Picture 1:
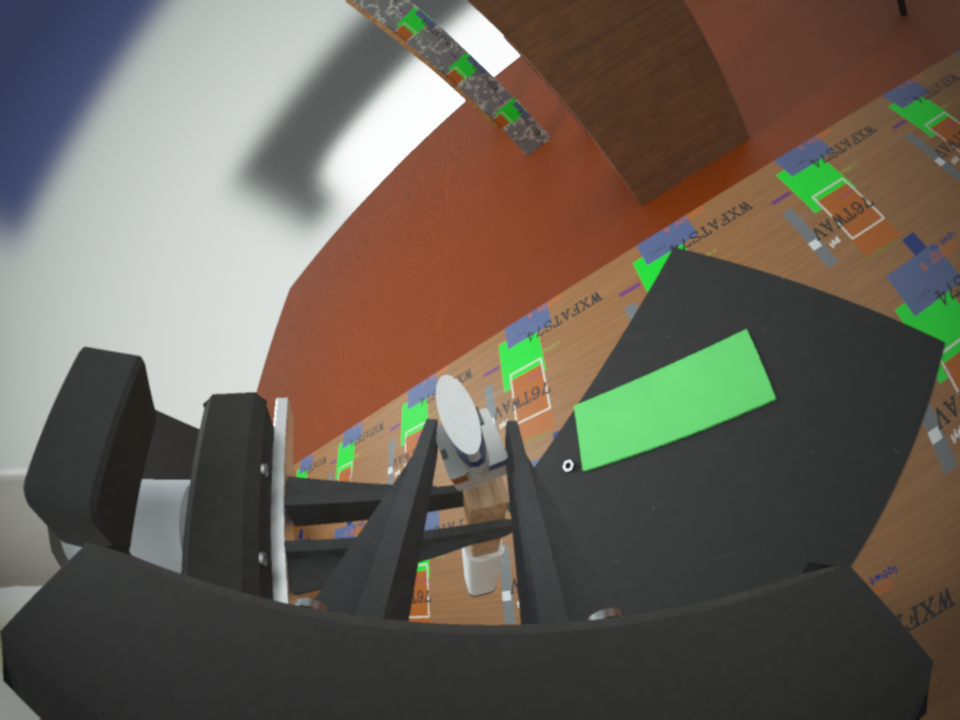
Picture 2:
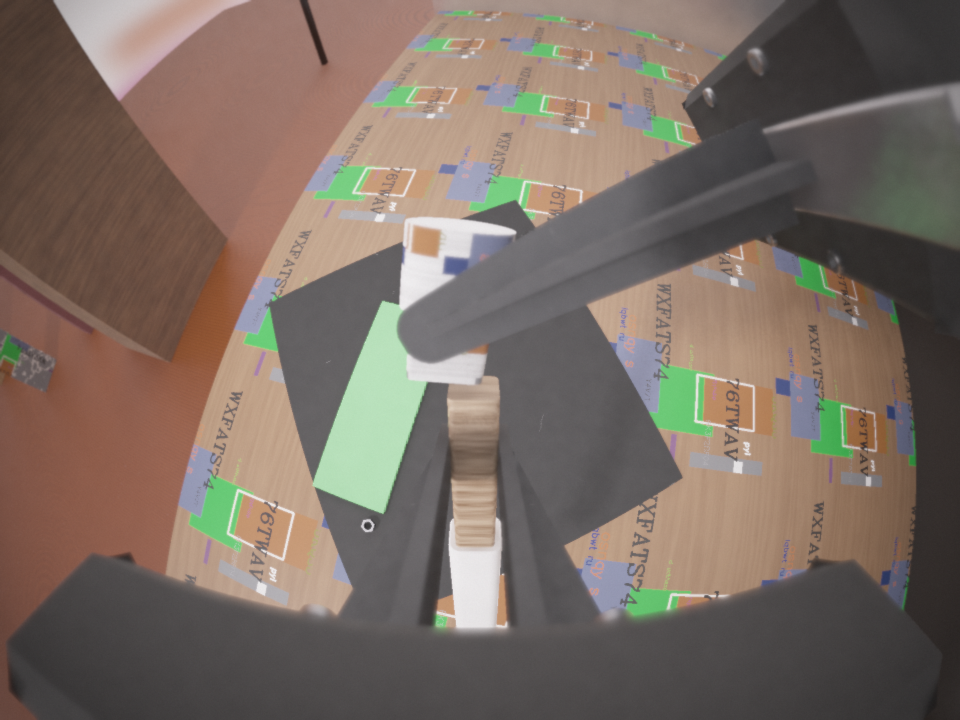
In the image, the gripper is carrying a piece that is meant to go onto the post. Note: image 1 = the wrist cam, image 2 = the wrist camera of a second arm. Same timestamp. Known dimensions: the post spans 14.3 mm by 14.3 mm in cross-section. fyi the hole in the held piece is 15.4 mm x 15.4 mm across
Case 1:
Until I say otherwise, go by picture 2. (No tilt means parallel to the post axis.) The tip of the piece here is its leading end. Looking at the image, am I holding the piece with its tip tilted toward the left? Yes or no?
Yes
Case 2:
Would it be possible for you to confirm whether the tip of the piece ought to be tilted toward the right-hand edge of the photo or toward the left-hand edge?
It ought to be tilted toward the right-hand edge.
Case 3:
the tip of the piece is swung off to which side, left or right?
left
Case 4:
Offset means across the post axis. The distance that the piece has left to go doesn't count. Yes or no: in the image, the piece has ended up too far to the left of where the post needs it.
Yes
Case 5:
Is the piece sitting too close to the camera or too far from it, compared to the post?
Too close
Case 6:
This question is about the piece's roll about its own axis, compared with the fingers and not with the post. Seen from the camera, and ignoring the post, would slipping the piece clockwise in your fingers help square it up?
Yes
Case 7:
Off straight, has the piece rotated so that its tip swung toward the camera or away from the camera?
Away from the camera
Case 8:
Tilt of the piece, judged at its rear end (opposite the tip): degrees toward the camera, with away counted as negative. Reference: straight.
10°
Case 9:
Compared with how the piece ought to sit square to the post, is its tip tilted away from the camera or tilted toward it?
Away from the camera
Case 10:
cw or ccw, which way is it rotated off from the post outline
ccw
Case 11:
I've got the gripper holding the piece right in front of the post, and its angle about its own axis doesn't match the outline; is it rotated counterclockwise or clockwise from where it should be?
It's rotated 5° counterclockwise from where it should be.
